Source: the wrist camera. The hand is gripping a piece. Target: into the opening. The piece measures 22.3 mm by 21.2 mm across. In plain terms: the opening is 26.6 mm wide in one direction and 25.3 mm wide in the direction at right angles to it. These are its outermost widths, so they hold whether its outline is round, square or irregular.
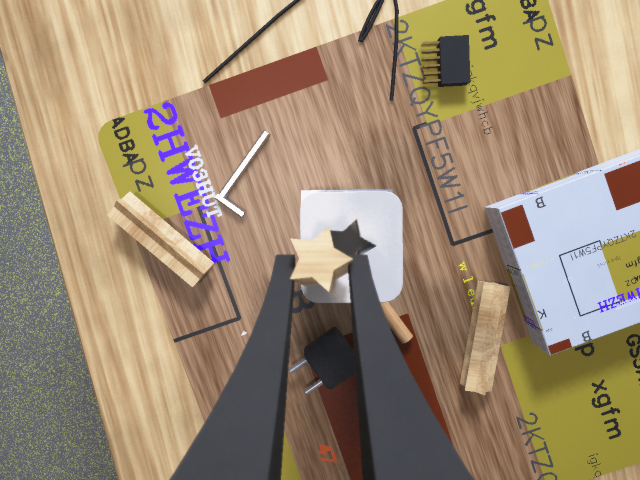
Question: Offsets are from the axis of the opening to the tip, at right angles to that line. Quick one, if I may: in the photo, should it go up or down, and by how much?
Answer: Up, 11.6 mm
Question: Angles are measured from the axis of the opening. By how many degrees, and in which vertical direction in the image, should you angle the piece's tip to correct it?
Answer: 11.8° up
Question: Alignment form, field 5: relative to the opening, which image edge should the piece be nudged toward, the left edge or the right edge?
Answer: Right edge
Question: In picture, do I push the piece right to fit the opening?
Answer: Yes
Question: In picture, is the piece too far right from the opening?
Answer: No
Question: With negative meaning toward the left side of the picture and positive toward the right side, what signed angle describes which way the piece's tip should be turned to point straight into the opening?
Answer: -2.1°
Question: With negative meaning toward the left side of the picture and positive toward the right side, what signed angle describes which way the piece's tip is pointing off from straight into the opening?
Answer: +2.1°
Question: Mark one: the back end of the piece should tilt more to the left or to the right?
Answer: right
